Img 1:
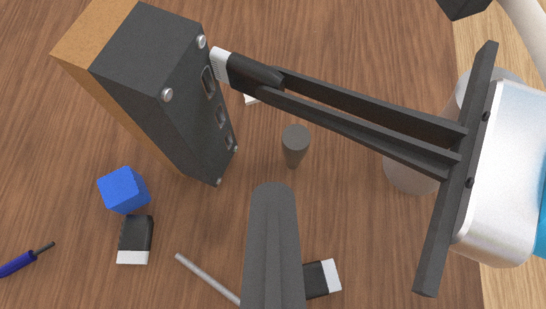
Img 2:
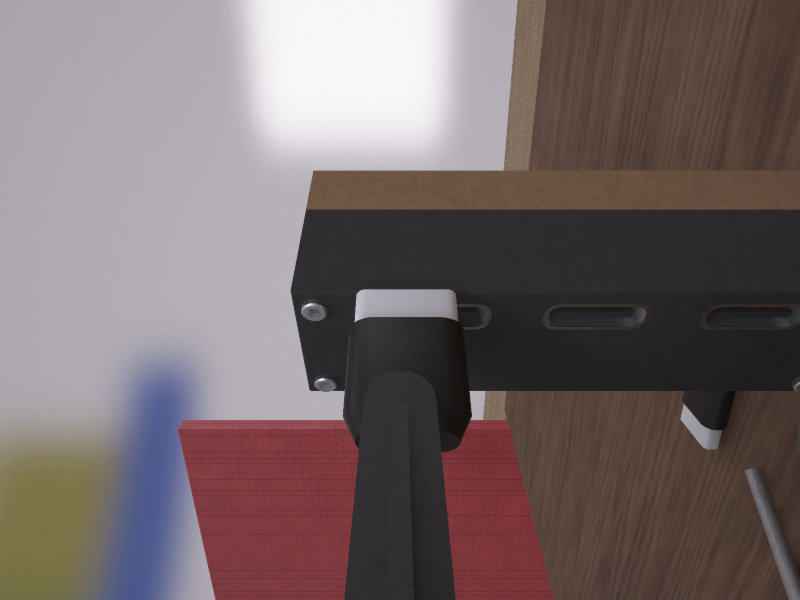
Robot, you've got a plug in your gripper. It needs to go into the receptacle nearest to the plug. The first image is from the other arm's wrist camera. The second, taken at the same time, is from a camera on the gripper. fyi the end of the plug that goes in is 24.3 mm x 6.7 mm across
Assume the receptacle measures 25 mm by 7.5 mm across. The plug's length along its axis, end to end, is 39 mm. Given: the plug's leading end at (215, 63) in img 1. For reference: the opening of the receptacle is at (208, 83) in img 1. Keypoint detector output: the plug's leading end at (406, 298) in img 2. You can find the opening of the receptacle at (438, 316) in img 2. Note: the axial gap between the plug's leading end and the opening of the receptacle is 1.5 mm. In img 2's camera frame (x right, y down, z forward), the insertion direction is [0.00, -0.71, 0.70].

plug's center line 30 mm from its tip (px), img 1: (265, 84)
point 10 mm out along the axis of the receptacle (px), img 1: (224, 90)
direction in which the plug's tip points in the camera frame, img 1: [-0.90, -0.41, 0.16]
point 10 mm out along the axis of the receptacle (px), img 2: (440, 346)
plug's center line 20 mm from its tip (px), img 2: (406, 364)
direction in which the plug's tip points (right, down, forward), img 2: [0.00, -0.74, 0.67]
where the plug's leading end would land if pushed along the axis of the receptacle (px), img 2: (406, 293)
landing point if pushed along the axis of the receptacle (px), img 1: (213, 62)
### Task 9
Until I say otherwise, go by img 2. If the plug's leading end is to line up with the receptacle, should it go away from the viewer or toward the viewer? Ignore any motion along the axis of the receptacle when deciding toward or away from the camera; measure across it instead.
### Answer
away
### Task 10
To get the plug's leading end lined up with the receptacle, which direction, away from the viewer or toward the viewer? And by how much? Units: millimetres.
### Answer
away, 8.9 mm
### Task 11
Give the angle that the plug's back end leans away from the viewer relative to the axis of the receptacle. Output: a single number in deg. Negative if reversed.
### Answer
2.1
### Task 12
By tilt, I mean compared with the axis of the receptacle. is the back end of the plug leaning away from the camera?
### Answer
yes
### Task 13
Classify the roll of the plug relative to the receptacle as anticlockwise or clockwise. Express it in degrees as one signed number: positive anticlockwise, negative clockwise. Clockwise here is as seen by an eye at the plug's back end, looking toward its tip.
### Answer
0.0
